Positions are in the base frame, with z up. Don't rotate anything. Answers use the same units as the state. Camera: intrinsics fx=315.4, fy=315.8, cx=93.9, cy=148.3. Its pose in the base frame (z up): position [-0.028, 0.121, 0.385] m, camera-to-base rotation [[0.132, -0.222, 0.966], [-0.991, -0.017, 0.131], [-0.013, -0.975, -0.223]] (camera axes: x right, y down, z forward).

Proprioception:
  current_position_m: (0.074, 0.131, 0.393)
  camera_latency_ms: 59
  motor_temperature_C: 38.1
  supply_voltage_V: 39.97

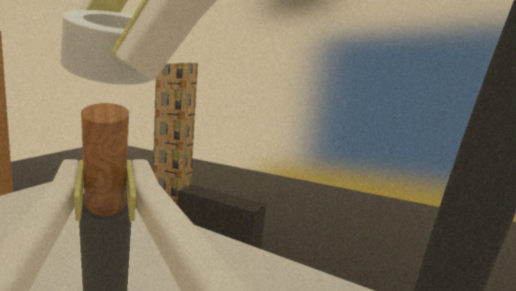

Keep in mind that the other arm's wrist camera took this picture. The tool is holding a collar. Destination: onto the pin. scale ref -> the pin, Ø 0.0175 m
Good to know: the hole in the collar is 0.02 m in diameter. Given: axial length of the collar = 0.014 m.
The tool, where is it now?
(0.074, 0.131, 0.393)
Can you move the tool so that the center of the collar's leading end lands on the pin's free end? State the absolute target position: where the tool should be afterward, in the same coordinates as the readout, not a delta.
(0.083, 0.133, 0.377)
